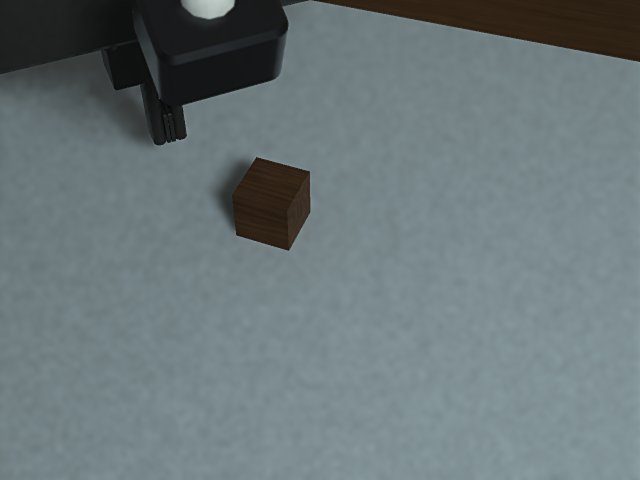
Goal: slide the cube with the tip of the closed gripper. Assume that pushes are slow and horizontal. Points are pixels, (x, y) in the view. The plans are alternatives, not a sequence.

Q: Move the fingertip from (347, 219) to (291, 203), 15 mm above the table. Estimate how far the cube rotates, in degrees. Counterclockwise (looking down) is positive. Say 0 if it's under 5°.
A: 0

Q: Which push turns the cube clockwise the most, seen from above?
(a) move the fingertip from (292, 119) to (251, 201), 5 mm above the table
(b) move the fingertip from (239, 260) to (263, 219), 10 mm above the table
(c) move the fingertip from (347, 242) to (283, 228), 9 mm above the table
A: (c)

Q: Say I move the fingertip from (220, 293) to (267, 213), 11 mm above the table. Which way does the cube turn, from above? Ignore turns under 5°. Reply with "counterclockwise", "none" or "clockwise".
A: none

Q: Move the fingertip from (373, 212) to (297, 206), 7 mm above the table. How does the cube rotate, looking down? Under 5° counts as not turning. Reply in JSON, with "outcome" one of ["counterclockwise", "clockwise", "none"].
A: {"outcome": "counterclockwise"}

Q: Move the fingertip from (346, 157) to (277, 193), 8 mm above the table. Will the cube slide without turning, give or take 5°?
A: No.

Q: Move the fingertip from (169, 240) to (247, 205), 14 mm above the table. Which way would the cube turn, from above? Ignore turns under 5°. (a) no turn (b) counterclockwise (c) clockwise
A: c

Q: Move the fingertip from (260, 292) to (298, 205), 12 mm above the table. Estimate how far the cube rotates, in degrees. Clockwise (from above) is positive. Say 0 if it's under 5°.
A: -53

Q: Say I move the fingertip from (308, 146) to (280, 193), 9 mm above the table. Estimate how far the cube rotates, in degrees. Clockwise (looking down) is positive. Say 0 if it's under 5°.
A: 0

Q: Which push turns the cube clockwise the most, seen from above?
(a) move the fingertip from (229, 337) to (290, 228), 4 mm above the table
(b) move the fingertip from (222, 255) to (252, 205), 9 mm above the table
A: (b)
